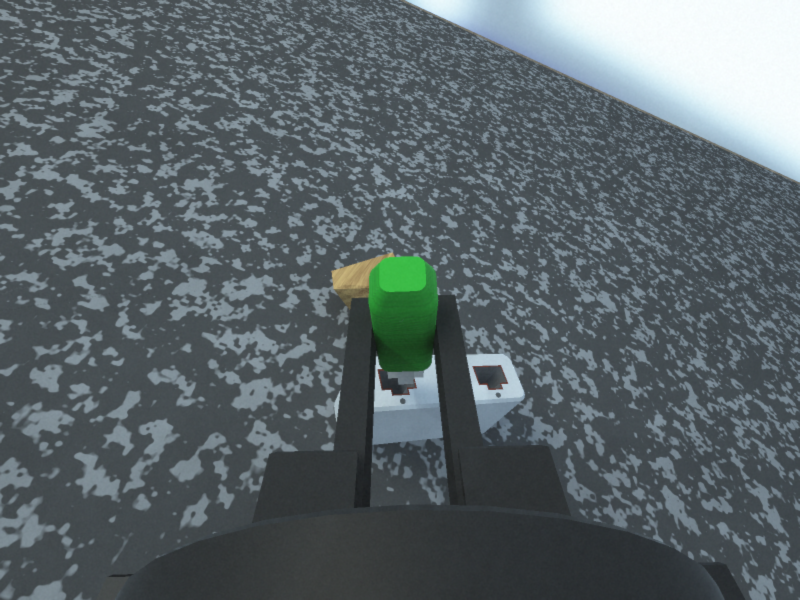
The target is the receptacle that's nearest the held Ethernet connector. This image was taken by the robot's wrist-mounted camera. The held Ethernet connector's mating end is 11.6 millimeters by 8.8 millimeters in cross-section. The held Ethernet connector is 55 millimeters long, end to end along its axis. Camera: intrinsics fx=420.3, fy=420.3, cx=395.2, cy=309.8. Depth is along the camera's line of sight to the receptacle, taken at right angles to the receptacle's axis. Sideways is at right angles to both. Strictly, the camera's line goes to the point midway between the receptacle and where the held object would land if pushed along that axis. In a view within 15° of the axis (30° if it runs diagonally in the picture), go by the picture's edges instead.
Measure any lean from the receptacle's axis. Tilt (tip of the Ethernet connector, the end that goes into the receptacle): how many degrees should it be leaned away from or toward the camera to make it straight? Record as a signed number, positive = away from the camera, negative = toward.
-18°
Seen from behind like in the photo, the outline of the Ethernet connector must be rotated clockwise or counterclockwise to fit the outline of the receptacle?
counterclockwise
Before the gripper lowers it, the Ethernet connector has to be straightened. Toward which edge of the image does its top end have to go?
Right
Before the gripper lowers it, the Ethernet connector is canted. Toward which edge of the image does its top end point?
Left
